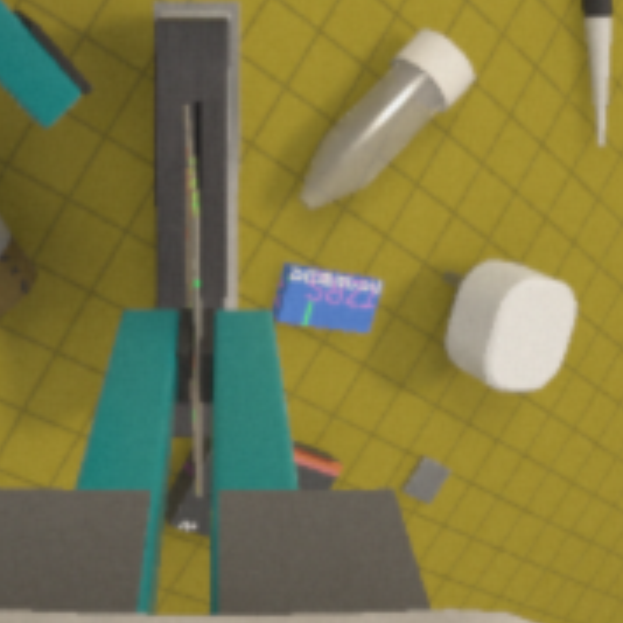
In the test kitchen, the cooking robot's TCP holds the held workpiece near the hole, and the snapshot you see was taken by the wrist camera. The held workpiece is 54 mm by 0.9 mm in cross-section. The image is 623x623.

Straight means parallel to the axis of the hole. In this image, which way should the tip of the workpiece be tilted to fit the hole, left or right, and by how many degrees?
Right, 3.1 degrees

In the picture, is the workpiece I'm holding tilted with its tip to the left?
Yes

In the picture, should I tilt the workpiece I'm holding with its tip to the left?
No

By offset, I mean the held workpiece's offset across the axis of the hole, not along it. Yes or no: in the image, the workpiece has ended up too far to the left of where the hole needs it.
Yes

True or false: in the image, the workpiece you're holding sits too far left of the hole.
True

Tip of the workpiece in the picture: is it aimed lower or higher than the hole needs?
higher

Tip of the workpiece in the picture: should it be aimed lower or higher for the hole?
lower

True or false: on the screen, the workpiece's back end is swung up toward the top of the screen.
False
